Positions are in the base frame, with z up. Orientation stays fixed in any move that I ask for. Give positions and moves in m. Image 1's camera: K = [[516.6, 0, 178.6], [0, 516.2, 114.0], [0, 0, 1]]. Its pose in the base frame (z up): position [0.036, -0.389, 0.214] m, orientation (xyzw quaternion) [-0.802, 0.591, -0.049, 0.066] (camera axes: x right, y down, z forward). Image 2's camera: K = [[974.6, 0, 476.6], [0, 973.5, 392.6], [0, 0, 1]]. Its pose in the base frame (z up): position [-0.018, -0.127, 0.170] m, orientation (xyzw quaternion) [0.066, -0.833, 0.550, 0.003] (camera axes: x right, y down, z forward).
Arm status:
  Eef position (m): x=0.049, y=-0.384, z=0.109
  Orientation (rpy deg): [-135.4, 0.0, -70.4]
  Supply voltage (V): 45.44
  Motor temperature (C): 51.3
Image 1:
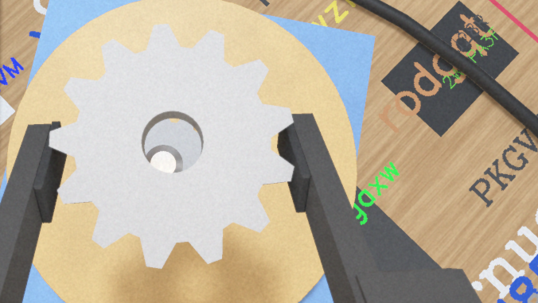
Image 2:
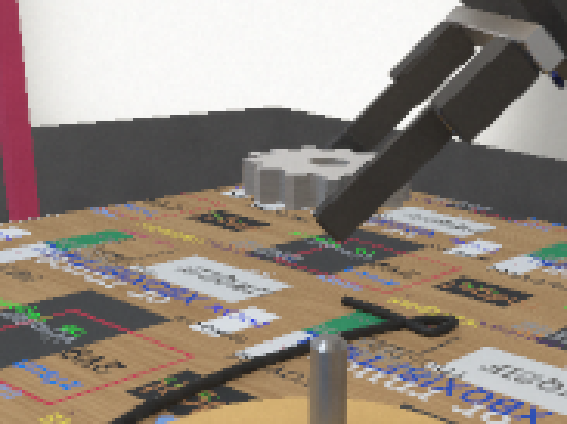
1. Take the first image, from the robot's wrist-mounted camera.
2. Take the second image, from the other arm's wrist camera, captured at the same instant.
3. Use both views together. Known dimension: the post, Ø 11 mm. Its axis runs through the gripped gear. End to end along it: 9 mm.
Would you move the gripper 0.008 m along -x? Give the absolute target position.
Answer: x=0.041, y=-0.384, z=0.109
